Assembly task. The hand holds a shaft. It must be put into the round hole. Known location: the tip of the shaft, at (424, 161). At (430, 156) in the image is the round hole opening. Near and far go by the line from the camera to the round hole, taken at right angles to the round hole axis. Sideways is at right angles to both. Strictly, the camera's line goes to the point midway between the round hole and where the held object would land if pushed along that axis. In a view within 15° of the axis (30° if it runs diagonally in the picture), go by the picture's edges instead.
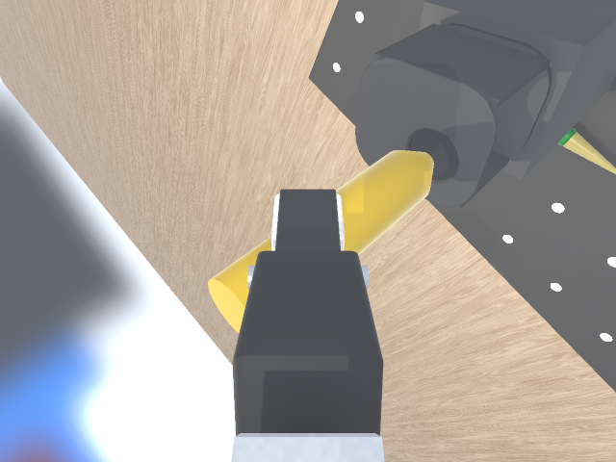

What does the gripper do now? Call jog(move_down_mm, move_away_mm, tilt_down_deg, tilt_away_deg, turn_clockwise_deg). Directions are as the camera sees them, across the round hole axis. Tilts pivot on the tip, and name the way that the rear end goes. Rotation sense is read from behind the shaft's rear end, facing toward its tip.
jog(0.0, 0.0, 0, 0, 0)
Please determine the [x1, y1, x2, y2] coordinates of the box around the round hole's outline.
[407, 130, 456, 181]
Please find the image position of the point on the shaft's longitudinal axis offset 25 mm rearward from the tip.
(383, 193)
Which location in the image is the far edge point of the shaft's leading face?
(418, 166)
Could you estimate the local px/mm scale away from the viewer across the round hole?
2.1
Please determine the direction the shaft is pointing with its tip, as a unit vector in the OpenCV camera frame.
[0.69, -0.51, 0.51]
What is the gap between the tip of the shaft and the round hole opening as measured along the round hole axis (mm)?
4.2
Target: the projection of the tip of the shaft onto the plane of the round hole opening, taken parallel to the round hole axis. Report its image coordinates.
(430, 156)
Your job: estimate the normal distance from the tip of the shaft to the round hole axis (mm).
0.0
